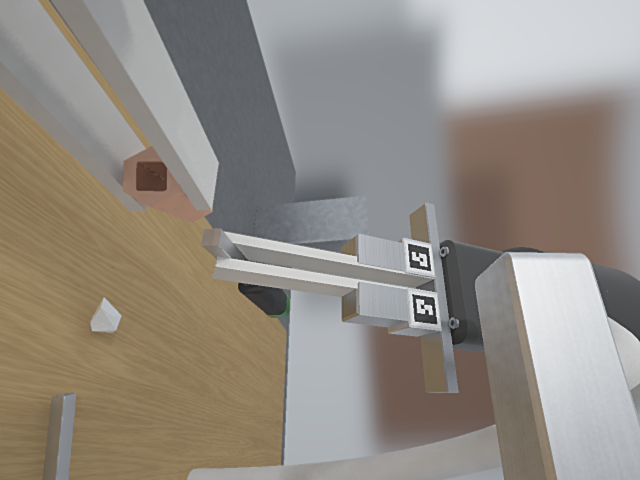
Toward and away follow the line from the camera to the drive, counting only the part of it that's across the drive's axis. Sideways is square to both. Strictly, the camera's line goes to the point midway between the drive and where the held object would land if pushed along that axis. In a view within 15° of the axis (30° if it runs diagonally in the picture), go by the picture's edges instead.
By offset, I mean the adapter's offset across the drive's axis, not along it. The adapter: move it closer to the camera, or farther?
Closer
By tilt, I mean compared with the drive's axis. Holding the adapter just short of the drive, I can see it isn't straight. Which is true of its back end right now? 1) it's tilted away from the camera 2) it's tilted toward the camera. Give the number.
2
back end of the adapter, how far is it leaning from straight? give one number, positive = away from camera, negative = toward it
-24.0°
